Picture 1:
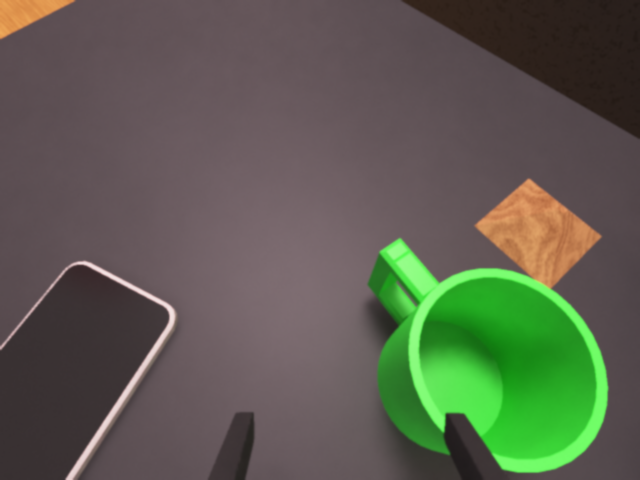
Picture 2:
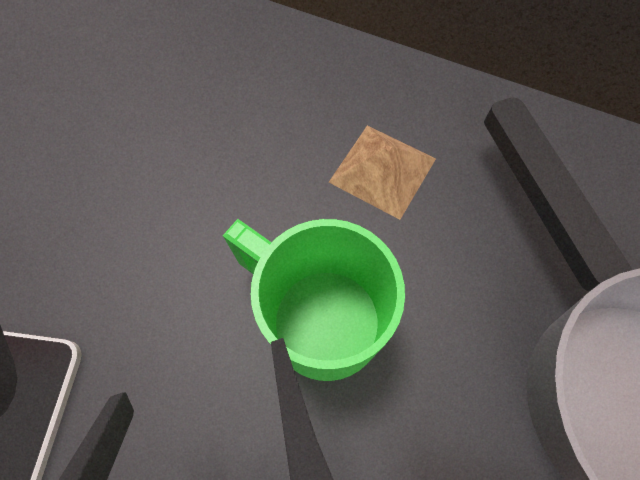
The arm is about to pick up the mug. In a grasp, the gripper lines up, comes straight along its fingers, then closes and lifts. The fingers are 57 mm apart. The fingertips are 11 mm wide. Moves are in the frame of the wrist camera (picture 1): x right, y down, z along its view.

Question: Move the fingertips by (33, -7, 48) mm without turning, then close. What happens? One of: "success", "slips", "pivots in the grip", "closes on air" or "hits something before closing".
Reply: success

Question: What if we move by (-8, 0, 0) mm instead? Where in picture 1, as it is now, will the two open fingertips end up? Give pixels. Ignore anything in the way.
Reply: (227, 424) and (417, 425)

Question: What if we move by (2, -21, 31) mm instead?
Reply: (274, 330) and (423, 331)
